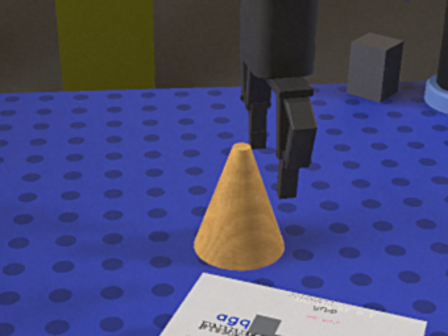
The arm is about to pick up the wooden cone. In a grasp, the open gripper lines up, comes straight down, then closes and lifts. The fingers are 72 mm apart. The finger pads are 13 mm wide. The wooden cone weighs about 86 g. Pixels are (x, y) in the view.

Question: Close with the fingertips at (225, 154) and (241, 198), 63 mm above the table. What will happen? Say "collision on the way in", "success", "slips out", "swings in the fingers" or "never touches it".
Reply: success
